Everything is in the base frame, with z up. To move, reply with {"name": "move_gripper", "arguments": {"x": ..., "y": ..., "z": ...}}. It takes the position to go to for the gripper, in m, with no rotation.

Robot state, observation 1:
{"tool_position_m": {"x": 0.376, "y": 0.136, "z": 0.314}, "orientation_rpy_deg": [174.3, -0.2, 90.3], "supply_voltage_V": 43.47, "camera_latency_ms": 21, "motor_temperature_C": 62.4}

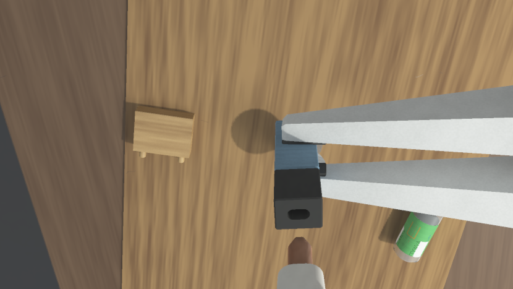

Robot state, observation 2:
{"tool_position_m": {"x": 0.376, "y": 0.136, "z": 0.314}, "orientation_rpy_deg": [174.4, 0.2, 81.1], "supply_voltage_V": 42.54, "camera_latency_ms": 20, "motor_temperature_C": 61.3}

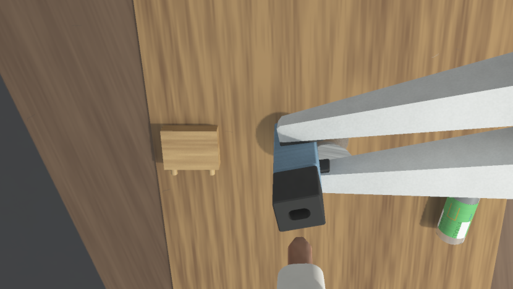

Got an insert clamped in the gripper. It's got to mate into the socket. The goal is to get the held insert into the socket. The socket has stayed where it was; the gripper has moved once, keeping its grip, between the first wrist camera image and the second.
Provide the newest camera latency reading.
20 ms
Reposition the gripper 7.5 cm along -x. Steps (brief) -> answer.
Now at {"x": 0.376, "y": 0.136, "z": 0.314}
Move by {"x": -0.075, "y": 0.000, "z": 0.000}
x: 0.376 - 0.075 = 0.301
y: 0.136 + 0.000 = 0.136
z: 0.314 + 0.000 = 0.314
=> {"name": "move_gripper", "arguments": {"x": 0.301, "y": 0.136, "z": 0.314}}
